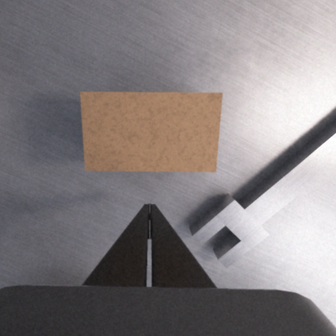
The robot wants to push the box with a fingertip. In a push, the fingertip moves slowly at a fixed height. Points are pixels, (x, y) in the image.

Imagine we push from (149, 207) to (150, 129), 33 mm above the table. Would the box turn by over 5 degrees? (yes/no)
no
